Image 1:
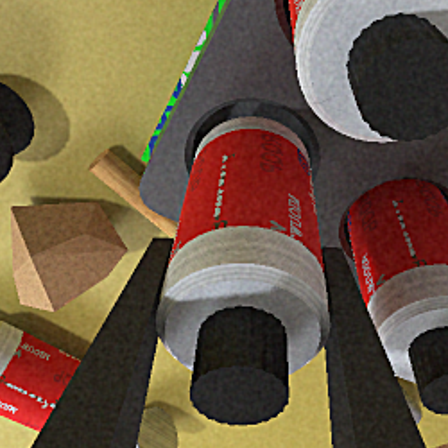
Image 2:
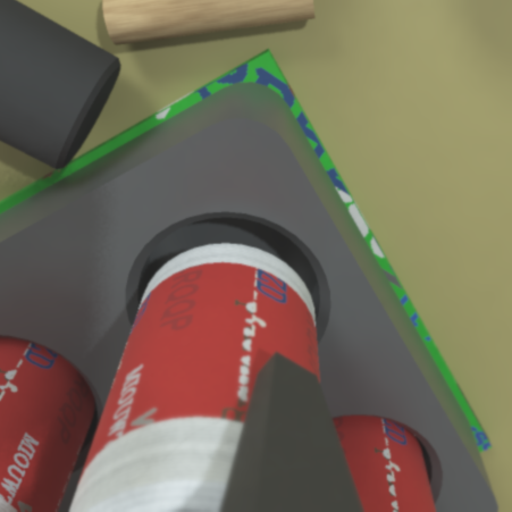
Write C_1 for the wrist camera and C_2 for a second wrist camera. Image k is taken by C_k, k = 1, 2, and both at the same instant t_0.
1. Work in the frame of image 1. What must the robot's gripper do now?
It's lined up and straight, so guide it straight in.
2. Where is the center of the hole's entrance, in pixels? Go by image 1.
(252, 159)
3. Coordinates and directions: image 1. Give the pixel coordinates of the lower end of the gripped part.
(252, 164)
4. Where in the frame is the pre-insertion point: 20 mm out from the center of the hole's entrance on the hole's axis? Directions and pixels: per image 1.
(250, 200)
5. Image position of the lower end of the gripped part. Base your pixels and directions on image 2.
(229, 315)
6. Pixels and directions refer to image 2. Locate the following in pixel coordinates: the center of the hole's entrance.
(228, 305)
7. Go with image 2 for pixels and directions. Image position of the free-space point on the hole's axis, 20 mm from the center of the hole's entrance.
(219, 367)
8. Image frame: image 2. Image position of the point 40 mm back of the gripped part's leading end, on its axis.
(209, 471)
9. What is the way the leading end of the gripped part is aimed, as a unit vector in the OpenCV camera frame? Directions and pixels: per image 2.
[-0.03, -0.45, 0.89]
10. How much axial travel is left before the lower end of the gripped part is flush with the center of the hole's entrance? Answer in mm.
3.1 mm
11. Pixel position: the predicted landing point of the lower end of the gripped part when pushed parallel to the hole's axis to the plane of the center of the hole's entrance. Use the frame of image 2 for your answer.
(230, 306)
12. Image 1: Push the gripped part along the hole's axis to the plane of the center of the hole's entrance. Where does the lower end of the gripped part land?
(252, 158)
